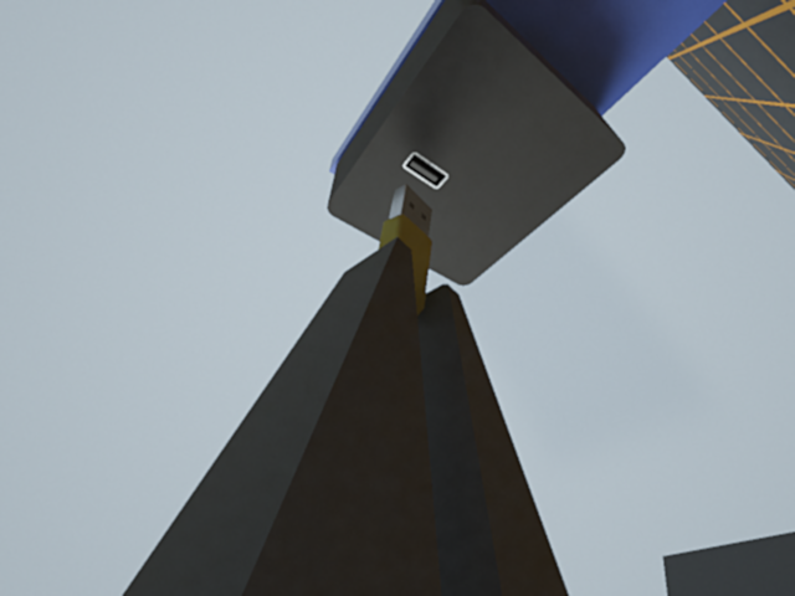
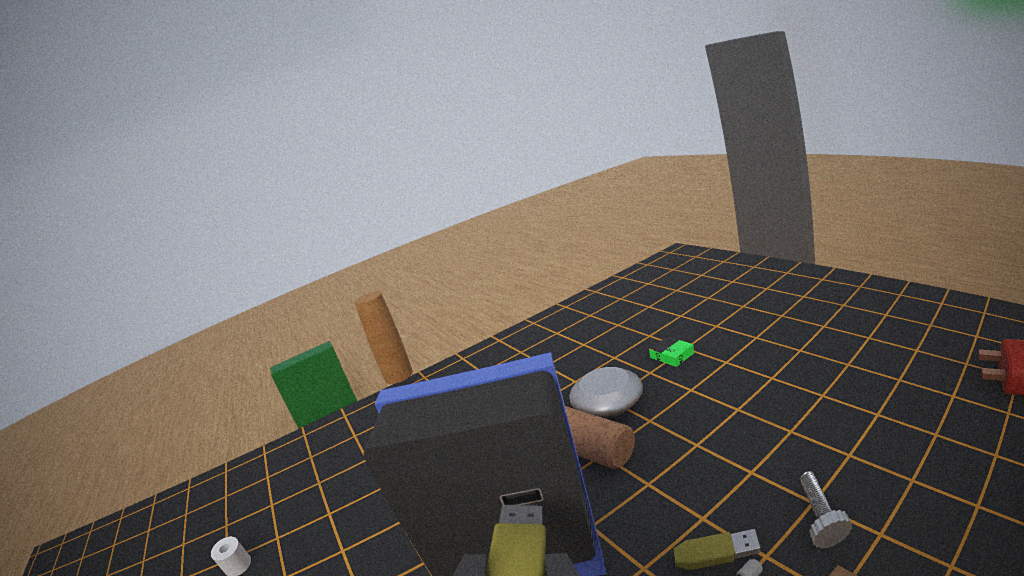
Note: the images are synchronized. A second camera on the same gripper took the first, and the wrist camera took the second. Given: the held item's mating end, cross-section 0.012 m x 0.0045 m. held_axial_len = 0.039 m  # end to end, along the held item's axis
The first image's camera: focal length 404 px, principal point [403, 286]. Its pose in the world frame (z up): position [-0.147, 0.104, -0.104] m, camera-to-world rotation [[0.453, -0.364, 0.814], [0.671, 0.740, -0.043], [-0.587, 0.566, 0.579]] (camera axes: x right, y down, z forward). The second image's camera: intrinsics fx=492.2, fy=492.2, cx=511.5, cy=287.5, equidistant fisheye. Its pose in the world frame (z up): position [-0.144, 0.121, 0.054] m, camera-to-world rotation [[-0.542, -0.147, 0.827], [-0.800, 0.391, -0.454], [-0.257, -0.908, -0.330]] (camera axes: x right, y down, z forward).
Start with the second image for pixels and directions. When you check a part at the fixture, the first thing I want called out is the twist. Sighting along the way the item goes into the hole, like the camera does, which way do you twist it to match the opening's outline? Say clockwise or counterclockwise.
counterclockwise

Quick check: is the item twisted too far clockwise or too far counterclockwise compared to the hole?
clockwise

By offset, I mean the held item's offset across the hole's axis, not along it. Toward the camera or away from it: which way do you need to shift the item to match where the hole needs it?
Away

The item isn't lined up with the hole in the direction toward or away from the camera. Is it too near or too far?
Too near

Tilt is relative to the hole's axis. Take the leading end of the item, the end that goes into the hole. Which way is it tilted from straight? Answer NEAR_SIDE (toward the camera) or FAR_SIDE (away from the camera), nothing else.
FAR_SIDE

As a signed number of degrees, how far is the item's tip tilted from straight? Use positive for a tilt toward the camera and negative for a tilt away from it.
-14°

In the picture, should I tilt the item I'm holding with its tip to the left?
Yes

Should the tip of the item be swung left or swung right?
It should be swung left.

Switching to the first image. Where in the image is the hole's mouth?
[425, 171]

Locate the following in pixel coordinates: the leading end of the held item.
[414, 199]

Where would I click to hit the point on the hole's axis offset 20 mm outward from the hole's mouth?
[428, 209]

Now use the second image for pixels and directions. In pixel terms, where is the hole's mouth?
[521, 498]

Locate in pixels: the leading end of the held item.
[522, 511]

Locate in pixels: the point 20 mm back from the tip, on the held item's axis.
[518, 549]

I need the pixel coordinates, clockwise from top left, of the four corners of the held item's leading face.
[502, 504], [542, 505], [542, 517], [502, 516]

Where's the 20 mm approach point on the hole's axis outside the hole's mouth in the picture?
[522, 544]

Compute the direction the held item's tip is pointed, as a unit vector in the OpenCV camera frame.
[0.07, -0.11, 0.99]

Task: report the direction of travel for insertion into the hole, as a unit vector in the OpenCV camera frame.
[0.00, -0.34, 0.94]

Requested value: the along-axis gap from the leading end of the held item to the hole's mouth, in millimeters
10.6

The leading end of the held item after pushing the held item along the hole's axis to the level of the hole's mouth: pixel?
[521, 487]

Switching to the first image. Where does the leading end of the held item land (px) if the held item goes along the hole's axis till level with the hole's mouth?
[413, 180]
